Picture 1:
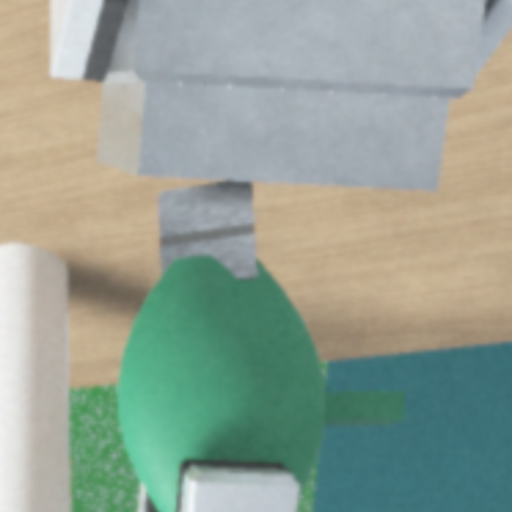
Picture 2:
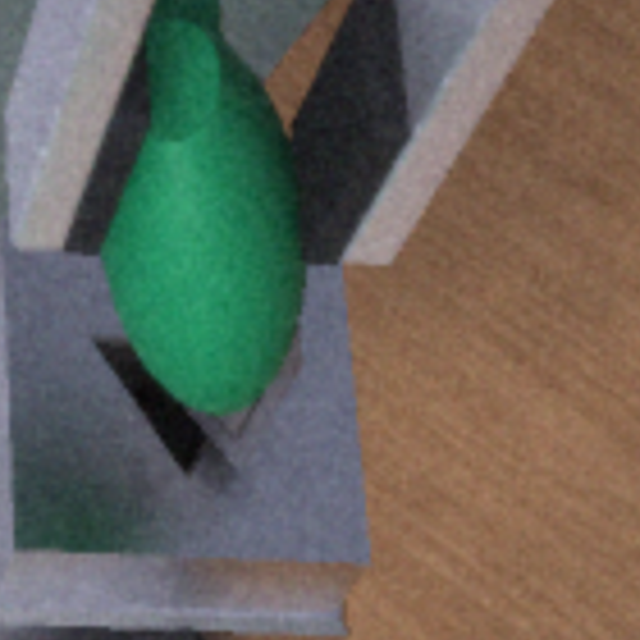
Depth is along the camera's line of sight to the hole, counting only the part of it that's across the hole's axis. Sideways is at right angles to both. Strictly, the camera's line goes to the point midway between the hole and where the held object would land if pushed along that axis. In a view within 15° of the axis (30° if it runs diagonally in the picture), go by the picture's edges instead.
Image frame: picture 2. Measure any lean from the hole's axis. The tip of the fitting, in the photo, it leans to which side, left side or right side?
right

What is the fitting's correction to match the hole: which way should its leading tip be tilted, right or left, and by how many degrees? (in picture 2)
Left, 21 degrees

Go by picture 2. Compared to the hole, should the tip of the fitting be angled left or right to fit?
Left.

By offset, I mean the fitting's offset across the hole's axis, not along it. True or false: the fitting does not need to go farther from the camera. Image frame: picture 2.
False

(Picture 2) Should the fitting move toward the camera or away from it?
away

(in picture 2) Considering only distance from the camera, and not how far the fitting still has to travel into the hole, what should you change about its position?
Move it farther from the camera

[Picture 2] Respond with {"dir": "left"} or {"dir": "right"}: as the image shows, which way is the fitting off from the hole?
{"dir": "right"}
